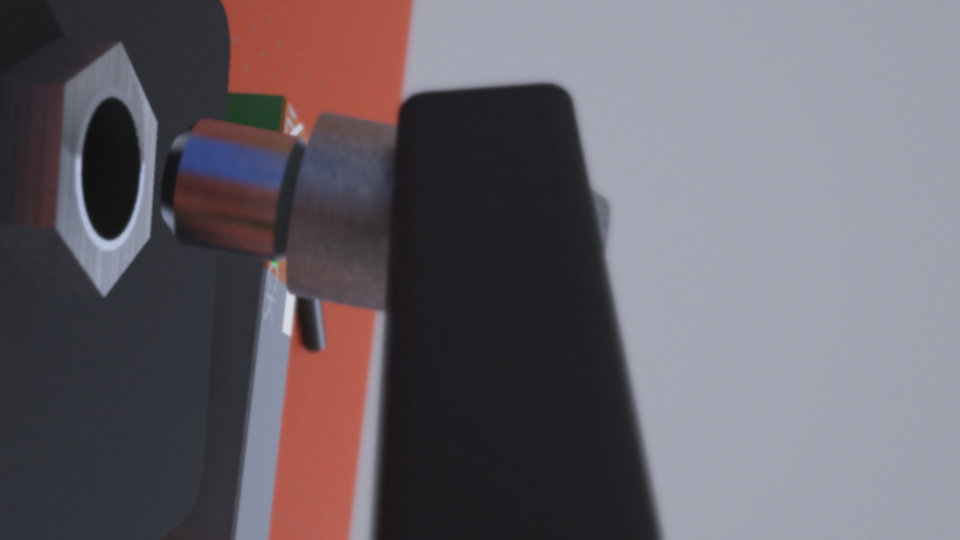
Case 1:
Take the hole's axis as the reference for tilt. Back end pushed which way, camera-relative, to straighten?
Toward the camera.
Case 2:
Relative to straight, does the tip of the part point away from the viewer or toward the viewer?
toward
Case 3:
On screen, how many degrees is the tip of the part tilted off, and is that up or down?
7°, up
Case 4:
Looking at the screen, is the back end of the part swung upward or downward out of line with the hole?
downward
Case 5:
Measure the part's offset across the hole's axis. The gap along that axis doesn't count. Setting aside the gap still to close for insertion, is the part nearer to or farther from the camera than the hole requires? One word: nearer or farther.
farther
